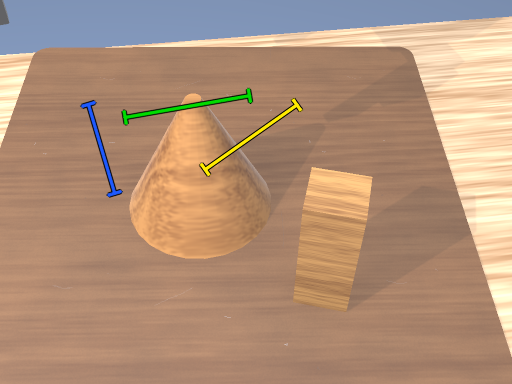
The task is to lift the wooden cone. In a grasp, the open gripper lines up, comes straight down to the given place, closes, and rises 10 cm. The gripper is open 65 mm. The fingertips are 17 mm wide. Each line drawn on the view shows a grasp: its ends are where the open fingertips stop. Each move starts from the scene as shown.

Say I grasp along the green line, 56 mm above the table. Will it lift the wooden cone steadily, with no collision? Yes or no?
No

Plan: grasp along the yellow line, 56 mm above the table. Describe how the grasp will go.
The fingers miss it, and close on air.

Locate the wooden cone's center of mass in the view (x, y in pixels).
[198, 176]
